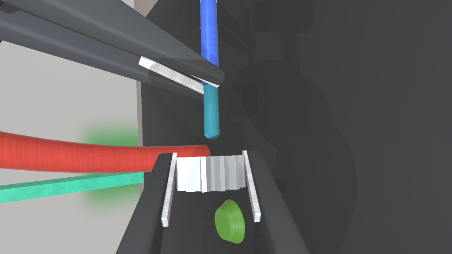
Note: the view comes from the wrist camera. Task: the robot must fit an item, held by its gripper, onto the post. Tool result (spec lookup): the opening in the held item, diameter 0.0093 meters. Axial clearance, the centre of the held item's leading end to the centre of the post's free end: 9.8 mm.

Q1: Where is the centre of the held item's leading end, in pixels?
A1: (210, 156)
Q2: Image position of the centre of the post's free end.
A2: (212, 138)
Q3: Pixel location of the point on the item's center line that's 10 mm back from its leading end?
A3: (211, 177)
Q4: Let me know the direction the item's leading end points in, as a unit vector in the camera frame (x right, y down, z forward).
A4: [-0.04, -0.99, 0.12]
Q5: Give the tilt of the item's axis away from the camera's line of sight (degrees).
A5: 90°
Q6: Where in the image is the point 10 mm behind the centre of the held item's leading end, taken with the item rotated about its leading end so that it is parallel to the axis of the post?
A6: (211, 177)
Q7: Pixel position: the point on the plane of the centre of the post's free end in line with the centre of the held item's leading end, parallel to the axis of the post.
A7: (209, 136)
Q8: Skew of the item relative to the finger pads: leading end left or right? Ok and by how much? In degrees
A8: 0°
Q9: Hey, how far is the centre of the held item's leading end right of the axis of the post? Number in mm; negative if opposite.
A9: -1.0
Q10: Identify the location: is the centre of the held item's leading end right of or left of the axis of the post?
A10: Left
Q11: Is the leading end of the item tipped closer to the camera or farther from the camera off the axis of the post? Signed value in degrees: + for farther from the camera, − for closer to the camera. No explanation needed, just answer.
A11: -11
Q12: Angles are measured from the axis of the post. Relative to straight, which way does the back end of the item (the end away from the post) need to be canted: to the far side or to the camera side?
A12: Camera side
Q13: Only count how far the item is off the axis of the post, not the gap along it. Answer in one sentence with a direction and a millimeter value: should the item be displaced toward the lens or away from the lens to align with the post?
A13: It should be displaced 3.6 mm away from the lens.
